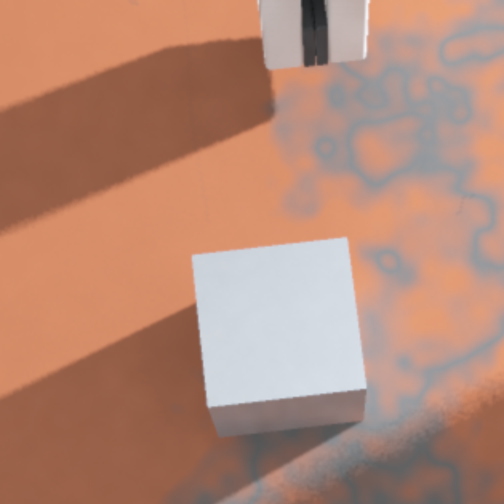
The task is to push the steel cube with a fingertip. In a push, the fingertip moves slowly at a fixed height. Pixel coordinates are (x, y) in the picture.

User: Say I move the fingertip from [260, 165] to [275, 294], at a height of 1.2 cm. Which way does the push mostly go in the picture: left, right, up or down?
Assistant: down

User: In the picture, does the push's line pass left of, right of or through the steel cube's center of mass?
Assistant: Through it

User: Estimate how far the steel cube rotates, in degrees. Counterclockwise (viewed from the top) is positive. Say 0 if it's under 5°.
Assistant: 0
